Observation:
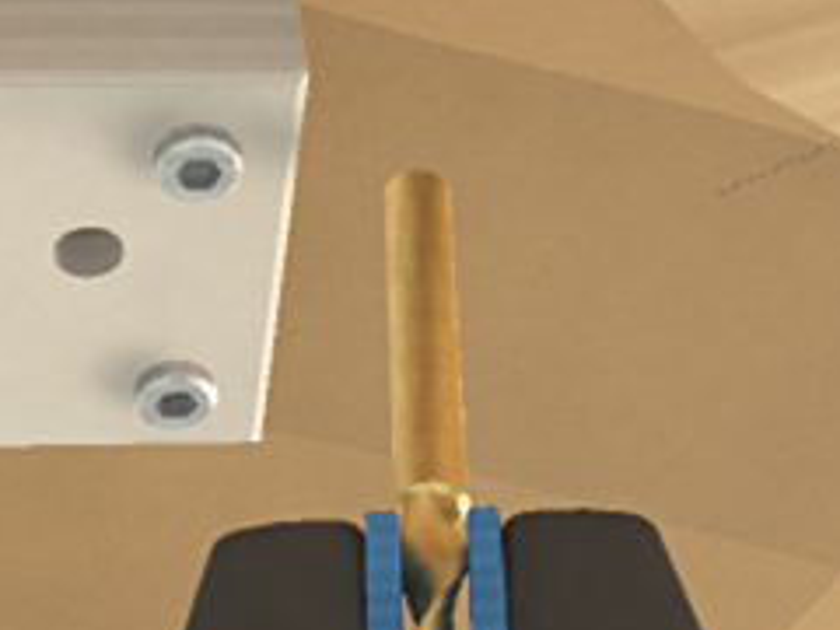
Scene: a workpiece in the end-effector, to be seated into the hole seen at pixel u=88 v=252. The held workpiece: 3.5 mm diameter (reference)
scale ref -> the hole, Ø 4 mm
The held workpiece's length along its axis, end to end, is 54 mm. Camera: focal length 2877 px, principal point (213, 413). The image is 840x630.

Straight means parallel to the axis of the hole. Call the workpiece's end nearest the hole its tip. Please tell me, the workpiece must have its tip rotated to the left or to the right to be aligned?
To the left.
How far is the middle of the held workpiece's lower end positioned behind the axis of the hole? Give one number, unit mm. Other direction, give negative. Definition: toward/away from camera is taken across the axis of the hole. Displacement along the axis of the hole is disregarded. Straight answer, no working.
-2
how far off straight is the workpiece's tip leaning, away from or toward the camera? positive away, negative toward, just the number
+5.9°
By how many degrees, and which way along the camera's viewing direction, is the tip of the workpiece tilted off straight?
5.9° away from the camera
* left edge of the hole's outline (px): (52, 257)
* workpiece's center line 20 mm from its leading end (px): (429, 451)
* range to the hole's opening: 15.7 cm
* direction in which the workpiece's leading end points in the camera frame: [0.02, -0.69, 0.72]
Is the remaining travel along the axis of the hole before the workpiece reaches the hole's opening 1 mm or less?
yes
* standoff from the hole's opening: 0 mm
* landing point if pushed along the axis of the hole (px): (415, 186)
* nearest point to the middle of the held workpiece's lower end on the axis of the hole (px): (88, 257)
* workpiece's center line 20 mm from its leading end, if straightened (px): (470, 475)
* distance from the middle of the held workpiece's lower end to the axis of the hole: 18 mm
